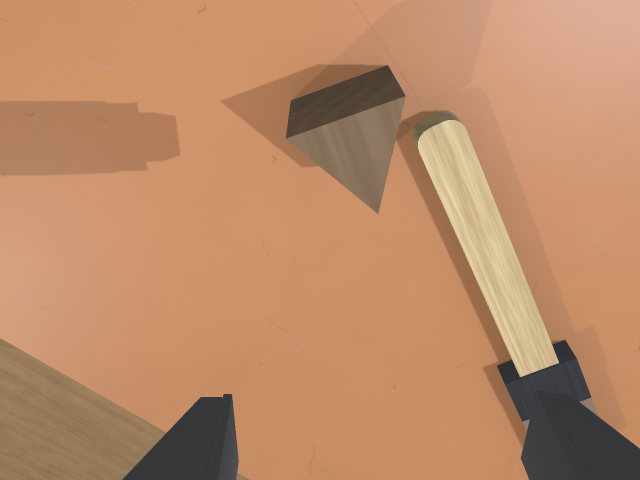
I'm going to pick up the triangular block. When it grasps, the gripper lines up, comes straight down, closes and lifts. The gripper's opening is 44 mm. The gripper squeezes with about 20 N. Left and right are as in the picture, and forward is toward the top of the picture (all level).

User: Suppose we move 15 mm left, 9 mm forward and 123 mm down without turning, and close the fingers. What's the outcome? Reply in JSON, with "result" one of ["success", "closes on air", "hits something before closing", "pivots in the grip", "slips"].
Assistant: {"result": "hits something before closing"}
